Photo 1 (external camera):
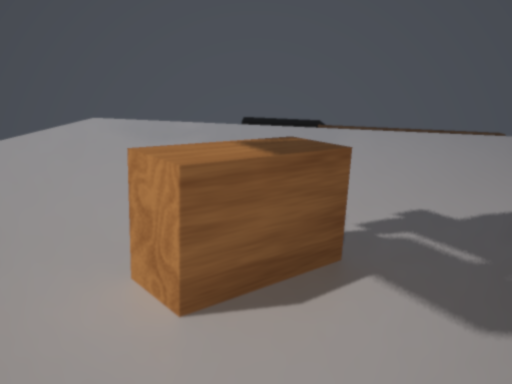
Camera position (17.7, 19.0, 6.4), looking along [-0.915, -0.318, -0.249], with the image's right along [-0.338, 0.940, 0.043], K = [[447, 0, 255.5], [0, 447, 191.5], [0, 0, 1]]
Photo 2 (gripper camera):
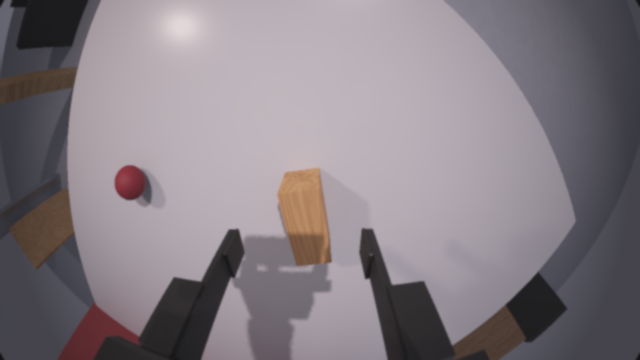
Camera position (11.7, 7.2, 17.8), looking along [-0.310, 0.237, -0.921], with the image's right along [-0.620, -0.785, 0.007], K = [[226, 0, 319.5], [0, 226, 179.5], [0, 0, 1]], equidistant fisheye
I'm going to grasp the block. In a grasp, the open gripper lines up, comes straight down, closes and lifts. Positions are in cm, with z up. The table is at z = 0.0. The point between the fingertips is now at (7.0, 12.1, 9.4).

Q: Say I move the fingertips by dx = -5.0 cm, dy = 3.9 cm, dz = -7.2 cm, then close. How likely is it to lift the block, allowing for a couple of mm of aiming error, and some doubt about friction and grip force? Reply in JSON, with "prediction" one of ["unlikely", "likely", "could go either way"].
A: {"prediction": "likely"}

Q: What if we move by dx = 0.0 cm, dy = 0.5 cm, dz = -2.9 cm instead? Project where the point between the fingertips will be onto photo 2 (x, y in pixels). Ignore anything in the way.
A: (296, 215)

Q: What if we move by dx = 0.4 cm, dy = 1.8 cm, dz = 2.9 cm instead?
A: (255, 298)

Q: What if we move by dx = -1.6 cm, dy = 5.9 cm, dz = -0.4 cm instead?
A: (248, 295)

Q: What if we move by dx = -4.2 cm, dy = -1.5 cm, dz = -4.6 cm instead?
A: (360, 226)
